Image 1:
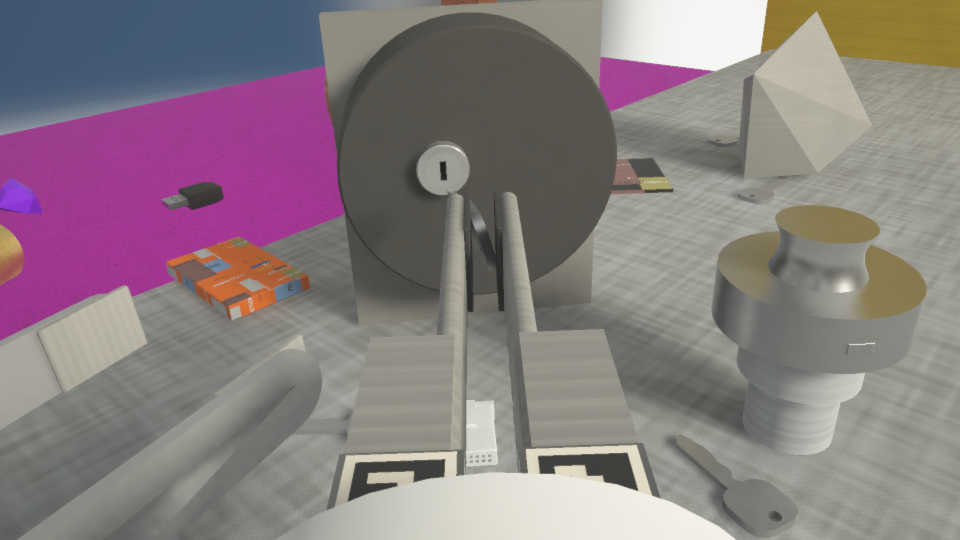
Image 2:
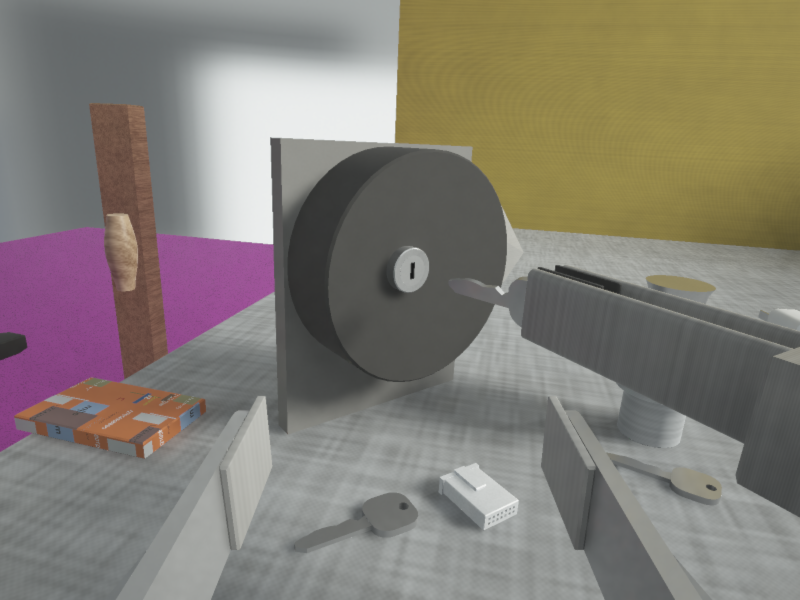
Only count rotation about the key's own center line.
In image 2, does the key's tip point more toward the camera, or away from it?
away
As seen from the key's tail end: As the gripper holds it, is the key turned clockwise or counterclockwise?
counterclockwise
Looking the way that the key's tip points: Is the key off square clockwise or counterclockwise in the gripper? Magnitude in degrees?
15° counterclockwise
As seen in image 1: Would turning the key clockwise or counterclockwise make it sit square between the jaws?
clockwise
